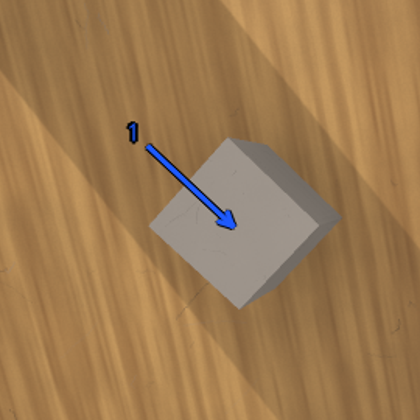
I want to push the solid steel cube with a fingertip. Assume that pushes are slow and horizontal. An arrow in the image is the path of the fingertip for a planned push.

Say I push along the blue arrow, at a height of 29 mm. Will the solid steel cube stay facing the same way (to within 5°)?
No.
